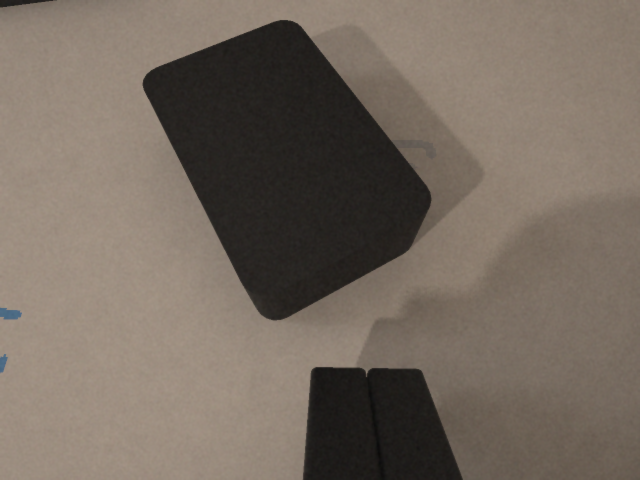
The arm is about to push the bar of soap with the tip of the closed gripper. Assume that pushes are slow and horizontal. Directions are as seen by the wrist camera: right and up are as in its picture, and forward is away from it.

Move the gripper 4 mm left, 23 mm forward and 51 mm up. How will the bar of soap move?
It slides, and turns counterclockwise by about 5° (seen from above).

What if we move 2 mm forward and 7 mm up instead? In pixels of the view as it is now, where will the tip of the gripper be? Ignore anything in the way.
(364, 357)
